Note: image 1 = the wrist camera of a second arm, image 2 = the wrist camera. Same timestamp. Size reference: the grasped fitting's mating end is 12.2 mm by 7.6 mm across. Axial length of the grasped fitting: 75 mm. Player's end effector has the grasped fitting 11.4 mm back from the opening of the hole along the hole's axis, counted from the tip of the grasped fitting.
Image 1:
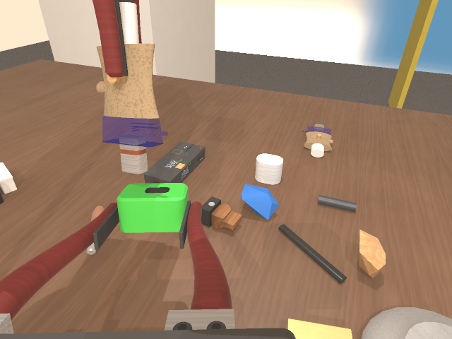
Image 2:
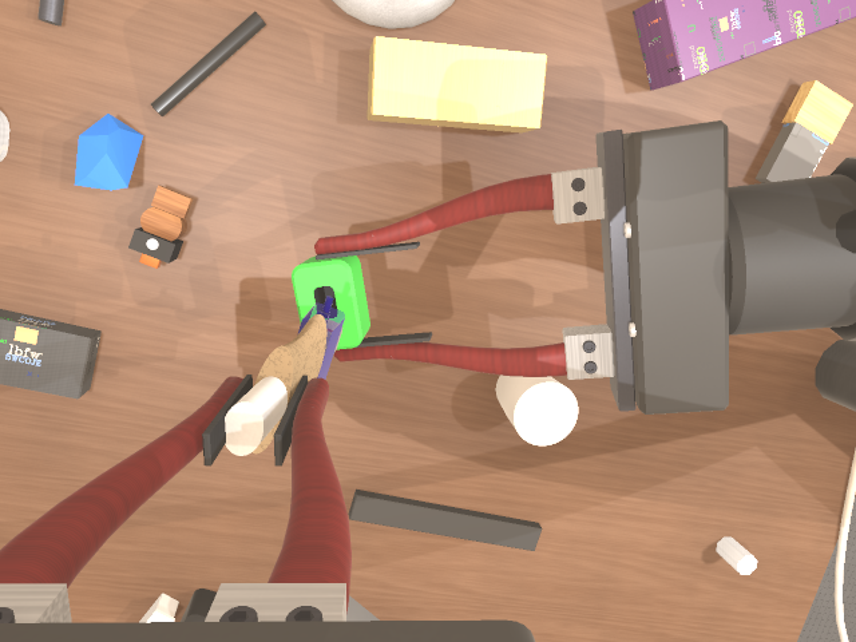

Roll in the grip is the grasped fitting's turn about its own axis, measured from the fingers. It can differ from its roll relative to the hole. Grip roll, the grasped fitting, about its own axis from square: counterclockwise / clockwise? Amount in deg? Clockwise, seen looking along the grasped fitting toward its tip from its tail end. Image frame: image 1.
clockwise, 17°
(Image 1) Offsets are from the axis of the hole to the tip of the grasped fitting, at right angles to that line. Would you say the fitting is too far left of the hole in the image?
Yes
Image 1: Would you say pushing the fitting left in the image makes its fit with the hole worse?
Yes
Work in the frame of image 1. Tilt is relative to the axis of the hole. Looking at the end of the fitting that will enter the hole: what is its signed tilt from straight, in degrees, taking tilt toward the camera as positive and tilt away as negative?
2°
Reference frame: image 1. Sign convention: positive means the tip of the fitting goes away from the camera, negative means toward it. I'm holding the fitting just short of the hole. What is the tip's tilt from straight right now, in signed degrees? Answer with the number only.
-2
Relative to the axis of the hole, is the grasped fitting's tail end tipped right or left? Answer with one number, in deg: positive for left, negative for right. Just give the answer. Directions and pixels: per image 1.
-1
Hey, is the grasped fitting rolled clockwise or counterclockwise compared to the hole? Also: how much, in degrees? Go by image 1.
clockwise, 27°
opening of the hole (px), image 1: (157, 190)
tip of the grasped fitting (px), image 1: (135, 171)
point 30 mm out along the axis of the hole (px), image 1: (153, 133)
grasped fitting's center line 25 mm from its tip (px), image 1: (130, 120)
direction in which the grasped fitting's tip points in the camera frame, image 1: [0.00, 0.96, 0.28]
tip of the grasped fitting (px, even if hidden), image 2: (329, 336)
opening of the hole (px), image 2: (325, 302)
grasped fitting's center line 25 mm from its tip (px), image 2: (308, 359)
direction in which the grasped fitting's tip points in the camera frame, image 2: [0.12, -0.27, 0.96]
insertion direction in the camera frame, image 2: [0.08, -0.27, 0.96]
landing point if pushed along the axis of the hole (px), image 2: (337, 327)
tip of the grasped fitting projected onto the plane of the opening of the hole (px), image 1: (137, 192)
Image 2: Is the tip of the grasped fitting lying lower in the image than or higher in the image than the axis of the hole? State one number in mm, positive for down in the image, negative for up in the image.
9.5
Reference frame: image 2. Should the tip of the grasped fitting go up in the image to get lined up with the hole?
yes
